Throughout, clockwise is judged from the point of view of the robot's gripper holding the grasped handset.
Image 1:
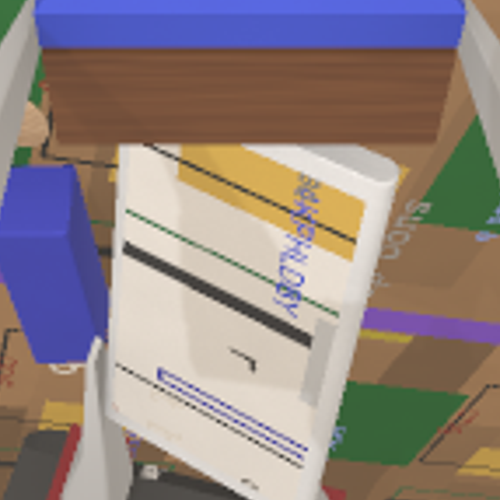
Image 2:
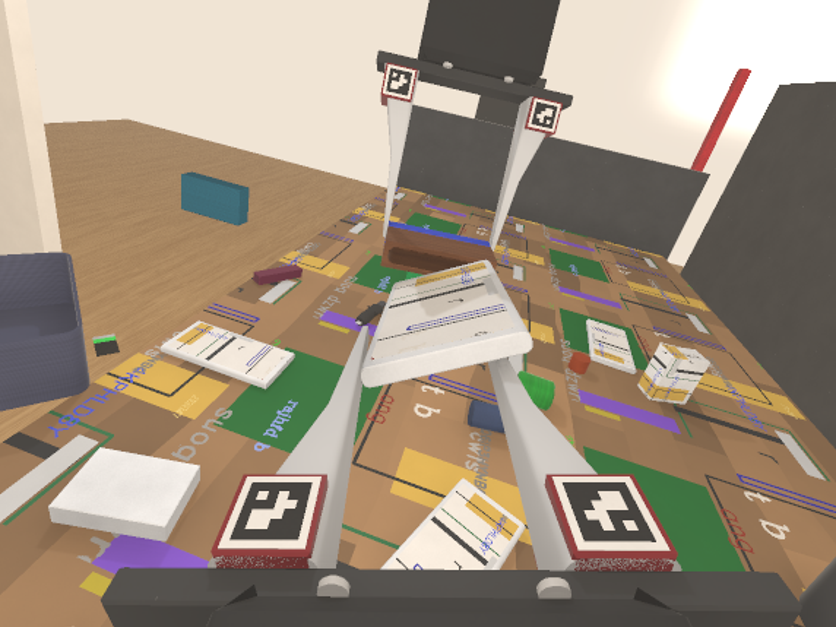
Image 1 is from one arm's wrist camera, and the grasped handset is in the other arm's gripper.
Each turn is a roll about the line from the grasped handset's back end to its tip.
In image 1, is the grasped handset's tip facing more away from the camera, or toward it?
Toward

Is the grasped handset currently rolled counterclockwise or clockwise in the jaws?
Counterclockwise

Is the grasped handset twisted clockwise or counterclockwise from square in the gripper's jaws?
Counterclockwise
